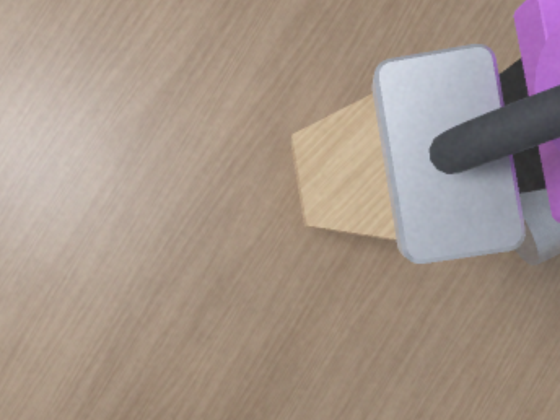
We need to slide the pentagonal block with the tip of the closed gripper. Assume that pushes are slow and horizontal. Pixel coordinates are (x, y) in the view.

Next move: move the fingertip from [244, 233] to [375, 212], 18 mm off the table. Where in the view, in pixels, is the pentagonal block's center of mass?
[358, 172]

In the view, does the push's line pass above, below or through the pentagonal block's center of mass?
Below it

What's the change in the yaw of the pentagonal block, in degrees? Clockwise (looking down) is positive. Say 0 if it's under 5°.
-27
